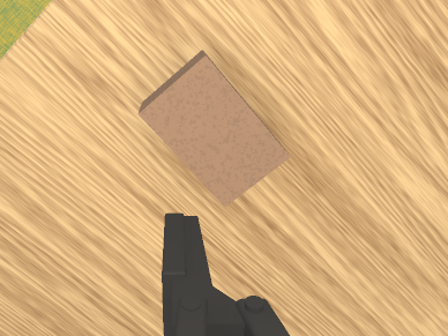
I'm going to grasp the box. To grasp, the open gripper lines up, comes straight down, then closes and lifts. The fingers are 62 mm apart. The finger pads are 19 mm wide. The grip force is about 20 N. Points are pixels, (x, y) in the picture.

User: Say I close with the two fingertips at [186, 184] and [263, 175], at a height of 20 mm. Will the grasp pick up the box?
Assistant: No
